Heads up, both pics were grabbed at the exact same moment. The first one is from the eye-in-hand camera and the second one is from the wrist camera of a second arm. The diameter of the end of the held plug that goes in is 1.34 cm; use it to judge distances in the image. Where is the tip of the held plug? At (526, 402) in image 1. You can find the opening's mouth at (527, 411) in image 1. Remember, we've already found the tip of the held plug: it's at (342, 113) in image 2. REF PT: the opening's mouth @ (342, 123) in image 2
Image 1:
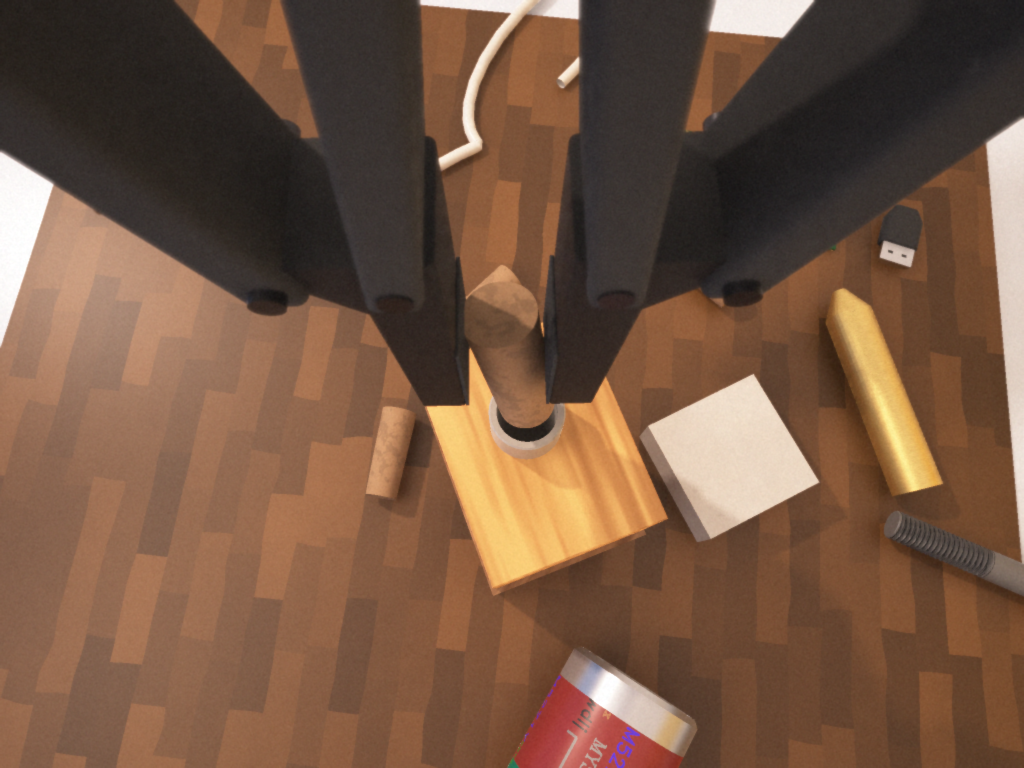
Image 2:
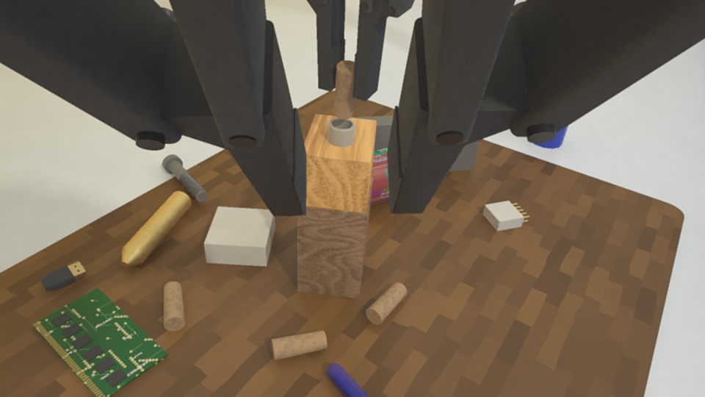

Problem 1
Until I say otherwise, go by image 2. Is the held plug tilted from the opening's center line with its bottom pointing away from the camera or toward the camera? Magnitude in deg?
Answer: 15 degrees away
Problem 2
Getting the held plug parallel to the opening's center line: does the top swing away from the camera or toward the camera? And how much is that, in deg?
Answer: 15 degrees away
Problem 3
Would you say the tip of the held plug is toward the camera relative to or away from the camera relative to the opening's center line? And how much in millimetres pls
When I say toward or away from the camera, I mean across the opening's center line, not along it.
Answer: 0.2 mm toward
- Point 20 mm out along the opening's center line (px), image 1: (529, 388)
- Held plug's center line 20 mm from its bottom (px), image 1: (512, 358)
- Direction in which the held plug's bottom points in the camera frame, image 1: [0.15, 0.46, 0.87]
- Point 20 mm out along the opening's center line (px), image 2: (343, 96)
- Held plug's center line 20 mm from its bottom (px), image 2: (345, 88)
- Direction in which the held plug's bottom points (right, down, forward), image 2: [-0.11, 0.63, 0.77]
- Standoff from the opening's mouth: 8.1 mm
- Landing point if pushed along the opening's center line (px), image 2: (342, 124)
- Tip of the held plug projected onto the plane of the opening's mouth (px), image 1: (526, 411)
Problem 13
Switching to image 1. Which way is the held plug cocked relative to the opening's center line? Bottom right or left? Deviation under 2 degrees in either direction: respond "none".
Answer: Right
